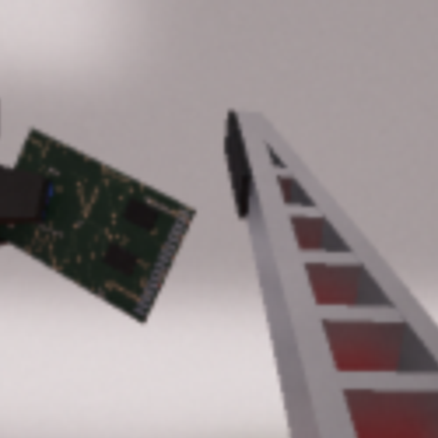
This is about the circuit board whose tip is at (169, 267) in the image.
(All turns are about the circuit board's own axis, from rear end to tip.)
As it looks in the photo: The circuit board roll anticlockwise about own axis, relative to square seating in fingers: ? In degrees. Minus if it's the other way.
7.3
